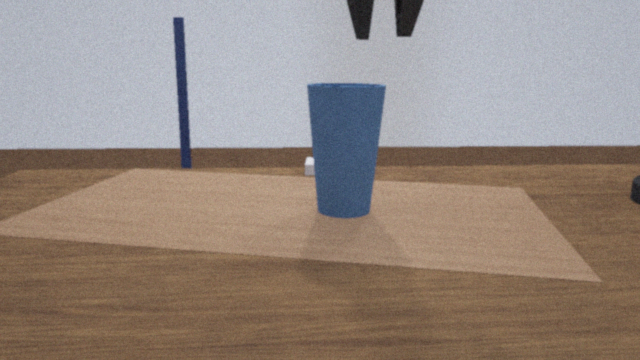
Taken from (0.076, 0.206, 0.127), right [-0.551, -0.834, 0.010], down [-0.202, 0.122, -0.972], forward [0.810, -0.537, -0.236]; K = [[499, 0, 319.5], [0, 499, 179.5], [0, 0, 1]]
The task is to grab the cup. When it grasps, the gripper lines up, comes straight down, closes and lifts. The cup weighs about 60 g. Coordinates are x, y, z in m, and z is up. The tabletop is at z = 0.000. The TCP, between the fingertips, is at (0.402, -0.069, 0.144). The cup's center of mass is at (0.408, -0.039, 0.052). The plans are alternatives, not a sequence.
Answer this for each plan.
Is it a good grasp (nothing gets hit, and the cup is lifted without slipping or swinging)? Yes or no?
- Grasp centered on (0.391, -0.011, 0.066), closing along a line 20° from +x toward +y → No
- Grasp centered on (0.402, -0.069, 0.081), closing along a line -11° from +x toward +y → No
